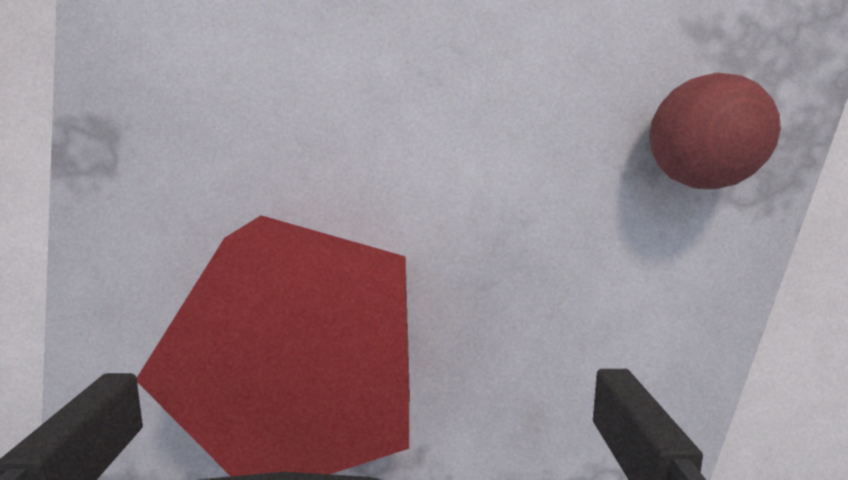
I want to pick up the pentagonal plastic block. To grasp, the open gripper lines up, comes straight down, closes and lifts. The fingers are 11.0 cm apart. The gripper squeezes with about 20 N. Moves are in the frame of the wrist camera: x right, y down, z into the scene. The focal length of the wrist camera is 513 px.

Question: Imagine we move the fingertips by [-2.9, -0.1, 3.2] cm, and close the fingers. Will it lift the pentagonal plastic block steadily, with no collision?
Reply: Yes.
